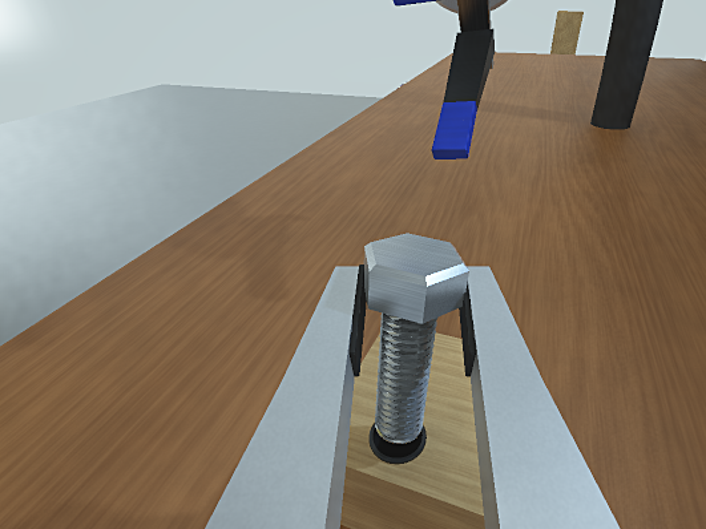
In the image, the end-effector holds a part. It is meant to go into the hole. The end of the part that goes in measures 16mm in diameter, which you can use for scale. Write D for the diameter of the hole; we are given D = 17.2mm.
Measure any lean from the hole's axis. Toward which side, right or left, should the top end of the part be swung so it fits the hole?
left

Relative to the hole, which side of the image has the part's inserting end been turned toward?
Left

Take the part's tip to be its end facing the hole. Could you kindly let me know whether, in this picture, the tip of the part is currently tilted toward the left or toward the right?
The tip is tilted toward the left.

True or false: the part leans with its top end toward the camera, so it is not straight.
False

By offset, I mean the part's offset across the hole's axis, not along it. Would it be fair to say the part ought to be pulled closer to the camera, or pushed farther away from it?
pushed

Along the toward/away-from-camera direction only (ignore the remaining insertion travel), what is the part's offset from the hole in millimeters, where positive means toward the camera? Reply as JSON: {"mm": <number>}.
{"mm": 1.7}

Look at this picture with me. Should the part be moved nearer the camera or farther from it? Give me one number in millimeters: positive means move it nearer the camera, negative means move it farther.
-1.7 mm
